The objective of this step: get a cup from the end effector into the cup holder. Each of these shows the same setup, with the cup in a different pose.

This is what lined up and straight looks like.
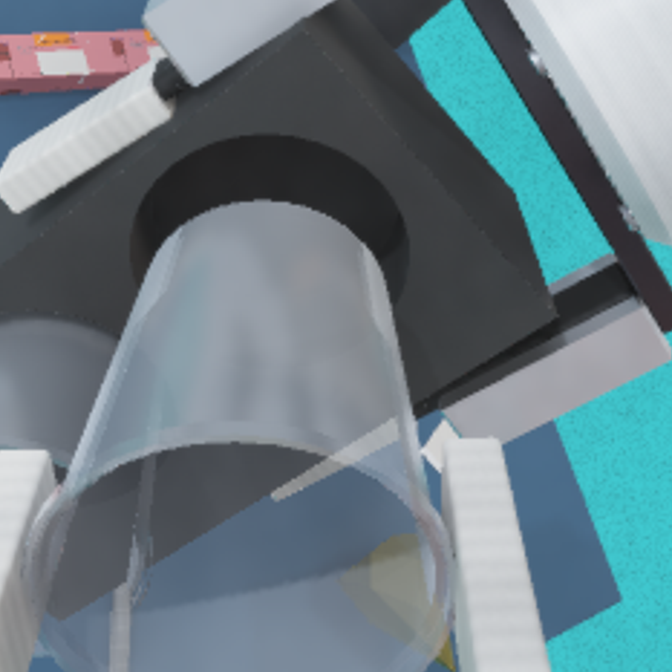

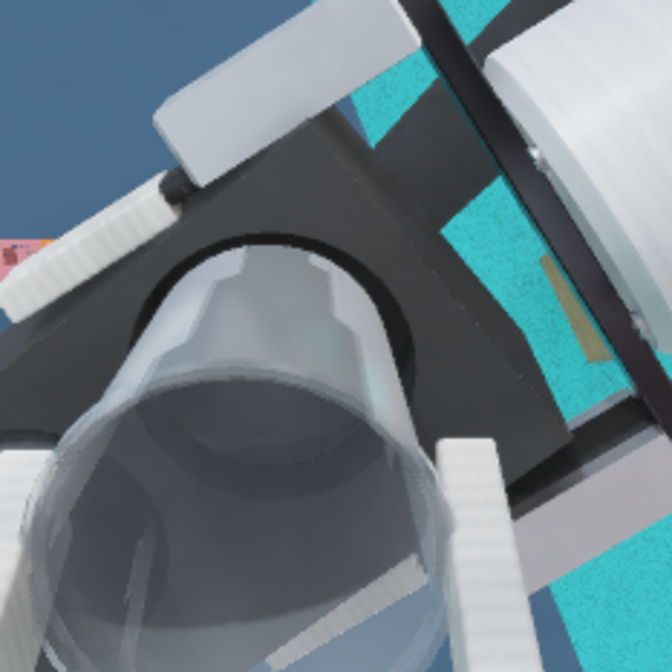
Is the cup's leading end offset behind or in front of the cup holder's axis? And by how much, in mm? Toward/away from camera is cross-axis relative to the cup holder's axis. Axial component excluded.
In front, 3.4 mm

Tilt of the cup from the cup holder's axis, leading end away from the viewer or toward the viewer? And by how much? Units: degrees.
Away, 0.1°

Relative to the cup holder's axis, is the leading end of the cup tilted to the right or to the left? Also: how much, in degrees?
0.0°
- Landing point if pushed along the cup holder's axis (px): [269, 351]

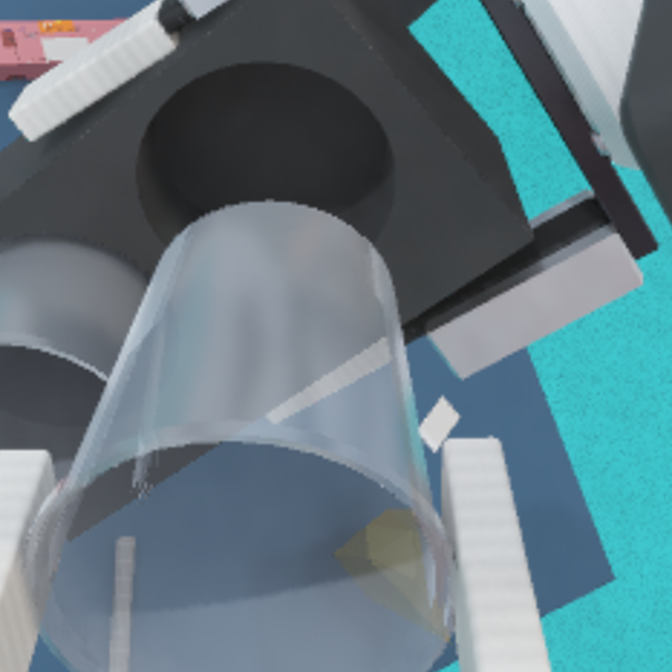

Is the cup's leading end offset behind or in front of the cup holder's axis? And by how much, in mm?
Behind, 5.5 mm

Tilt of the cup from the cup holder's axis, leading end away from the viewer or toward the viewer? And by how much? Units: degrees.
Toward, 0.6°

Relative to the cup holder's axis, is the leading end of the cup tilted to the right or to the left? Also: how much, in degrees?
Right, 1.2°
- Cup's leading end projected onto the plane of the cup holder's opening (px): [280, 209]
